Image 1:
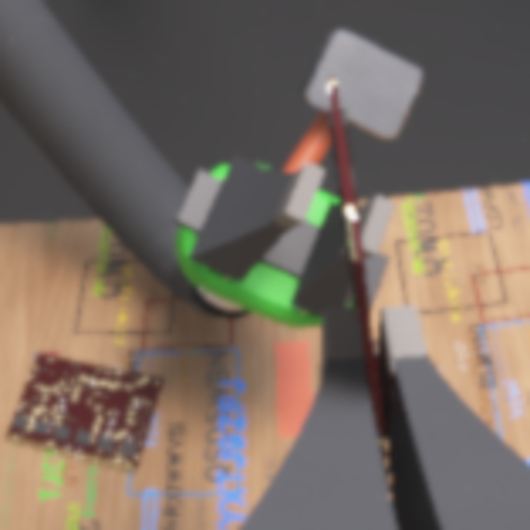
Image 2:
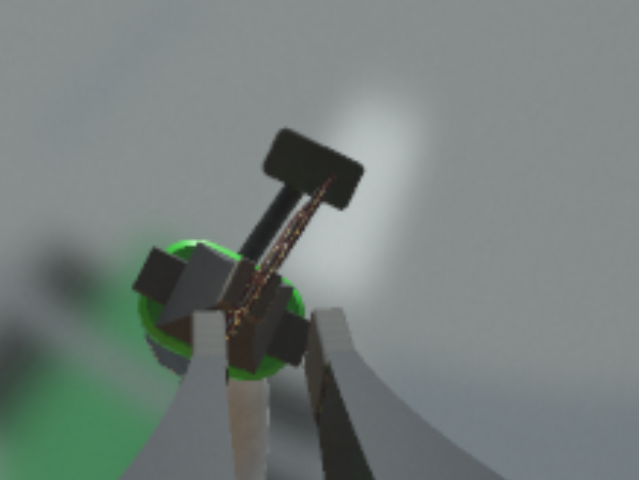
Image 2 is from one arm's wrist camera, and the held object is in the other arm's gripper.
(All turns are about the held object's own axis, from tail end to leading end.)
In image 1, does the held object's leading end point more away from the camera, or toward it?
Away
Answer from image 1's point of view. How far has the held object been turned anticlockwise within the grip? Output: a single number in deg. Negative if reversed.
+9
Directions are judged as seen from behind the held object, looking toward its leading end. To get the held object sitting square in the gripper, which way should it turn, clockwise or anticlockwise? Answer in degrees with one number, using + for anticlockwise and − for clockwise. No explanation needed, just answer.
-9
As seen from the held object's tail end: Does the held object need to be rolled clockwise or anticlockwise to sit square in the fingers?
Clockwise
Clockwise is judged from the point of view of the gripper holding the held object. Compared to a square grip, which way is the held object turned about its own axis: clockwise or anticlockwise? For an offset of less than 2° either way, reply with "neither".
Anticlockwise
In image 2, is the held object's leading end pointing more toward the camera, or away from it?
Toward
